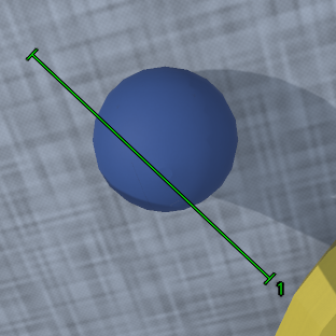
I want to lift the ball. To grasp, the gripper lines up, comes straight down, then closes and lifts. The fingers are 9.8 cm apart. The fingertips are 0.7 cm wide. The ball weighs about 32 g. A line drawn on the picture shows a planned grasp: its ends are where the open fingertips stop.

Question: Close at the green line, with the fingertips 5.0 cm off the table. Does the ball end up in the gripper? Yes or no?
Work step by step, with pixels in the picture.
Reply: Open fingertips: (32, 54) and (269, 278)
Way in: clear.
Between the pads: nothing. They close 0.3 cm short of it.
Answer: No
